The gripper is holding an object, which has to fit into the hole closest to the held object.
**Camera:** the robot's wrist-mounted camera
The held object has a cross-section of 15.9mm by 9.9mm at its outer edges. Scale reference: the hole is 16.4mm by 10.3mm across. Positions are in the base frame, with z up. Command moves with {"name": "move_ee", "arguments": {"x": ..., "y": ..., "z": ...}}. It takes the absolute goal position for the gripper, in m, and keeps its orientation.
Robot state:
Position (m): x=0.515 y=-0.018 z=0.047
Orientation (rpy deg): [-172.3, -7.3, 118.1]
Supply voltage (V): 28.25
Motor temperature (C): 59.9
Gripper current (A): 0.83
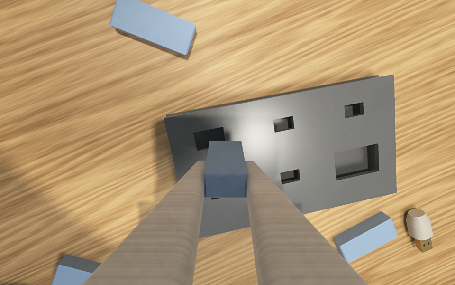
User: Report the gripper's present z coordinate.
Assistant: 0.047 m
